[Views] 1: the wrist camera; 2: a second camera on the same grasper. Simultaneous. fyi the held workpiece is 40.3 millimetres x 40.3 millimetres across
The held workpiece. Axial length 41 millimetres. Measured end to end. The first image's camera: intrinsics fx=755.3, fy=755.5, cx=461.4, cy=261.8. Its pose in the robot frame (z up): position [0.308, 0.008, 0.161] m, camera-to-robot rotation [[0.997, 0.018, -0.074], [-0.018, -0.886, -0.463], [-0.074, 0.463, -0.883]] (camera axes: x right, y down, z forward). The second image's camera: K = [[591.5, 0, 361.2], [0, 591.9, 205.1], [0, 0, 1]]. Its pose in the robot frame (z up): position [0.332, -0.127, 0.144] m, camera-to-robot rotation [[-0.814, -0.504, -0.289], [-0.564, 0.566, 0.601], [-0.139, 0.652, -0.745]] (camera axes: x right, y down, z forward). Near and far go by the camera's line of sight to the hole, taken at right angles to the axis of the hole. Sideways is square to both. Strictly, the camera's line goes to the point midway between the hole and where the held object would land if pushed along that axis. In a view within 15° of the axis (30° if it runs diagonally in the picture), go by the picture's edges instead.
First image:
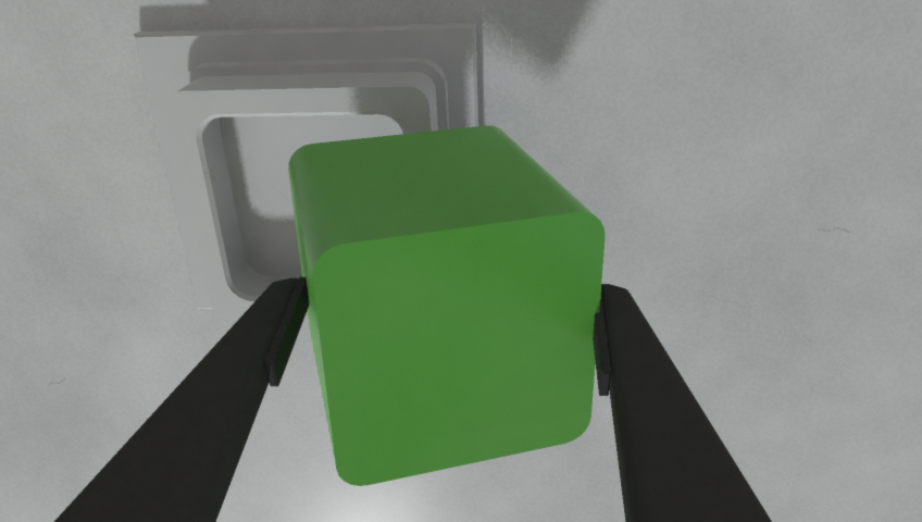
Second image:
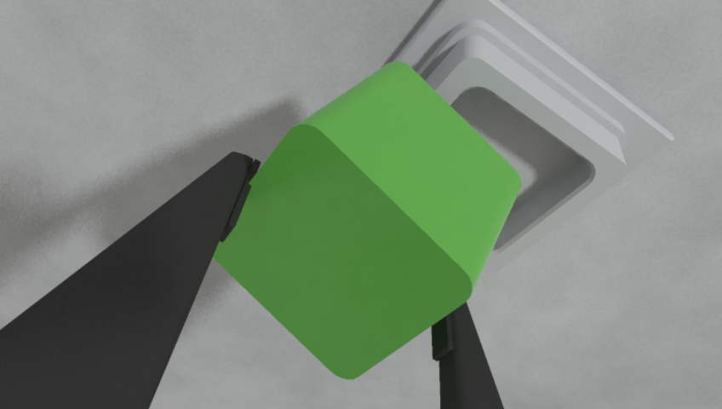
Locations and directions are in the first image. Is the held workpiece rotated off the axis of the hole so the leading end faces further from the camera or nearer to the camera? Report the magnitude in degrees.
9° further
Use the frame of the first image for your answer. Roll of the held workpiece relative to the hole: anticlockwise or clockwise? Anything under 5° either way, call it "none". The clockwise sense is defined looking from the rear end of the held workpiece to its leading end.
none
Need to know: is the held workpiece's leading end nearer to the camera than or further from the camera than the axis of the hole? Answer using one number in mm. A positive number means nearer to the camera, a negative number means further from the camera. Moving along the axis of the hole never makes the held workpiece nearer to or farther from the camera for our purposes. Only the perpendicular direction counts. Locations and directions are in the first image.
11.8
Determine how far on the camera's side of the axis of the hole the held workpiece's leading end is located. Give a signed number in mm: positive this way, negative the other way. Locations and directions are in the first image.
11.8
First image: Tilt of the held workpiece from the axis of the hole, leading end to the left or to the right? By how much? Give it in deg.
18° left
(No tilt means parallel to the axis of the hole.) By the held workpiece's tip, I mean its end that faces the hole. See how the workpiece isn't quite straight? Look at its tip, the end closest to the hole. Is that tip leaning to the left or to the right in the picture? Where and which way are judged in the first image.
Left
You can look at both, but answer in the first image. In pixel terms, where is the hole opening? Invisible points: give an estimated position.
(311, 213)
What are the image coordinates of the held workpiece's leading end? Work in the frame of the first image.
(407, 237)
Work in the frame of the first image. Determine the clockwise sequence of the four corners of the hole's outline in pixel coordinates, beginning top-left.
(196, 118), (401, 115), (415, 298), (233, 298)
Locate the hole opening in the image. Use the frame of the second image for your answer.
(482, 180)
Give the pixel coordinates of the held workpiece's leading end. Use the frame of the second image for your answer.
(405, 174)
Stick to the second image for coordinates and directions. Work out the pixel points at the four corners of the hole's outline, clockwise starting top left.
(473, 82), (600, 172), (489, 258), (373, 188)
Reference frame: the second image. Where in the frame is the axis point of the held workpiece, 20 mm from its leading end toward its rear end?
(372, 213)
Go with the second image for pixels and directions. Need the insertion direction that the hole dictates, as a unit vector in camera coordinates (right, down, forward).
[0.14, -0.65, 0.74]
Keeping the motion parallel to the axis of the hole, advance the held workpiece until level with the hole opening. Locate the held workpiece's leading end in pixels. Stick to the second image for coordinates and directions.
(410, 139)
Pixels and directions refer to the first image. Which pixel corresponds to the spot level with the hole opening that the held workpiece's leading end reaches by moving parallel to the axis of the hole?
(417, 206)
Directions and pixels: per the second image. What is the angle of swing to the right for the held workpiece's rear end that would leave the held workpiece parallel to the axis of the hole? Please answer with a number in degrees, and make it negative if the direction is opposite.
16
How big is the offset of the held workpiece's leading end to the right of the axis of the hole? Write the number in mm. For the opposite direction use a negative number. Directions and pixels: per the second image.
-18.7
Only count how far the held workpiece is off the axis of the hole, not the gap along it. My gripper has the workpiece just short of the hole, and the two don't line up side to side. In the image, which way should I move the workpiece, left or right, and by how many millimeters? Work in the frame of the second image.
Right, 18.7 mm
